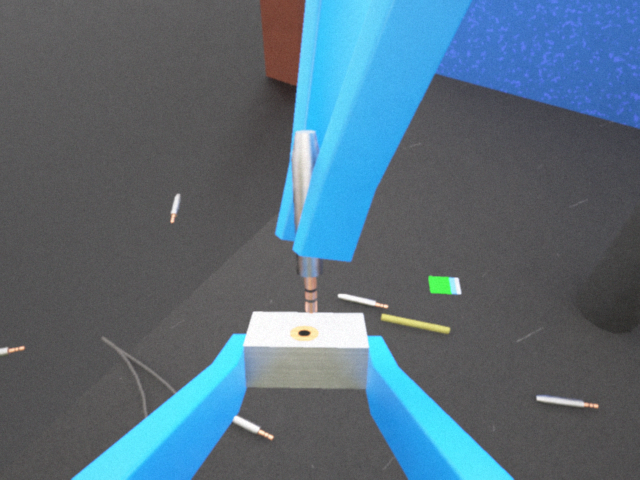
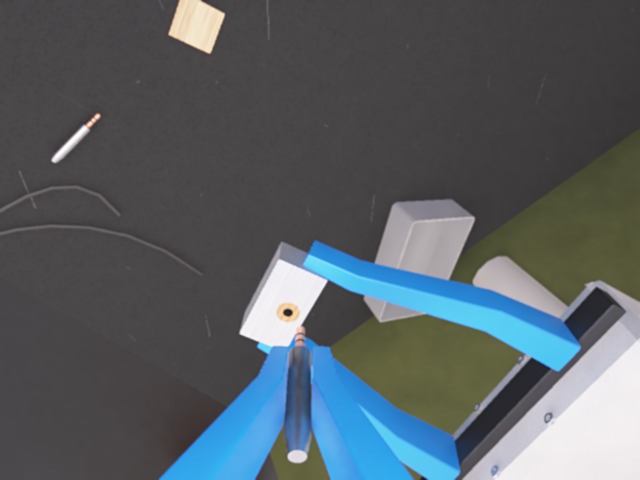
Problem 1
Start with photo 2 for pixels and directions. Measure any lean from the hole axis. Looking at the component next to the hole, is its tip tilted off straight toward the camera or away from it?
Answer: Its tip is tilted off toward the camera.
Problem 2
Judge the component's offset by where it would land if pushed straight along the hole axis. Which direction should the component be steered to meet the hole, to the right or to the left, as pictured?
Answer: It should be steered to the left.
